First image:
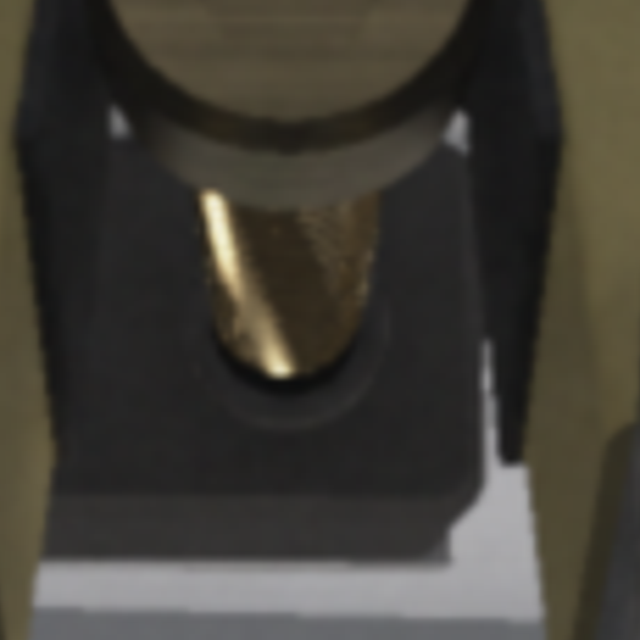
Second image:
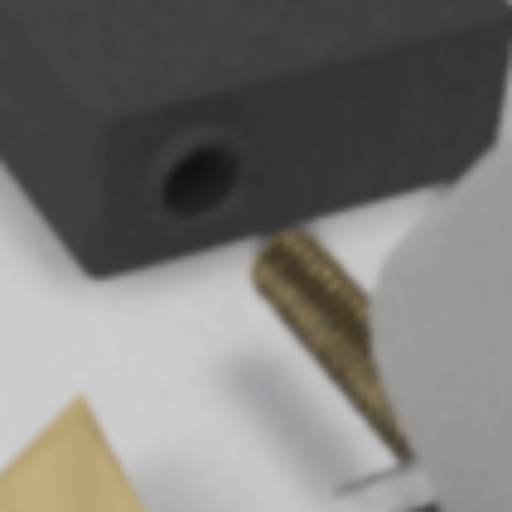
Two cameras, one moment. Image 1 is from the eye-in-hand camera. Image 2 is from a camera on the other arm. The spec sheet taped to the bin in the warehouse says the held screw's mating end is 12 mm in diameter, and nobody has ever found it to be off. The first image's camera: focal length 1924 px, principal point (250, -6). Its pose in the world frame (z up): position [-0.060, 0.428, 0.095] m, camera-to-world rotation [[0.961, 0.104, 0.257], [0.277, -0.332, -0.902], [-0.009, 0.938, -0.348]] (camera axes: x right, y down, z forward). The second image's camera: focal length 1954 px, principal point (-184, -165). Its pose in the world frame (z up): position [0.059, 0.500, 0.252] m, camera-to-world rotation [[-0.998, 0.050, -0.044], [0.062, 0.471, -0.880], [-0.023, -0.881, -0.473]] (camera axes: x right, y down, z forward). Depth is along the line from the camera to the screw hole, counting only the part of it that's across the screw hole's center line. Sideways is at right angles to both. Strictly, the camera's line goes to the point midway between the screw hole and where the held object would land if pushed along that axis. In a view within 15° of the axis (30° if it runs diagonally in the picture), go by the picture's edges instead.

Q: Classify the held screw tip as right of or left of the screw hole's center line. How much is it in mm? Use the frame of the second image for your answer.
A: Right, 1.3 mm
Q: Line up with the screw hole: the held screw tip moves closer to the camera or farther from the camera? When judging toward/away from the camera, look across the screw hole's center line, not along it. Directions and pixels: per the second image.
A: Farther
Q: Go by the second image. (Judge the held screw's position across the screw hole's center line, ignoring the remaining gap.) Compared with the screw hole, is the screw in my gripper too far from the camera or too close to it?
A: It's too close to the camera.
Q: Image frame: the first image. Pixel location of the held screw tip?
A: (287, 299)
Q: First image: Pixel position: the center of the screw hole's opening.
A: (285, 319)
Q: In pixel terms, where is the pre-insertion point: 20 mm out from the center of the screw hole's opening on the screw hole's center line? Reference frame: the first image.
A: (285, 271)
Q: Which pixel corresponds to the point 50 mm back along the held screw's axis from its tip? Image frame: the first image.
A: (288, 89)
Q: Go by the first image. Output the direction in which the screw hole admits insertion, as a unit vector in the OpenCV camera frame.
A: [0.02, 0.35, 0.94]
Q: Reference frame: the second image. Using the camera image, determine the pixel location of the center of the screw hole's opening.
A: (205, 186)
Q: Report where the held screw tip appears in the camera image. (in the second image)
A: (283, 260)
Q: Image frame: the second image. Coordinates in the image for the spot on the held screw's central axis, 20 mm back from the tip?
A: (364, 354)
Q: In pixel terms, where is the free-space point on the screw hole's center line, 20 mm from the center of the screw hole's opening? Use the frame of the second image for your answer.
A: (277, 267)
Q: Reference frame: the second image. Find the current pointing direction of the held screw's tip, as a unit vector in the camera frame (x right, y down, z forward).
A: [-0.35, -0.46, 0.82]
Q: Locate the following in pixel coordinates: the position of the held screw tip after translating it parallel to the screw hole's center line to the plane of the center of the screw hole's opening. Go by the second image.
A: (205, 173)
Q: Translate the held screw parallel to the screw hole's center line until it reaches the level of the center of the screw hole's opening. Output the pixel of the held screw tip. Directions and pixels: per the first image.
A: (287, 348)
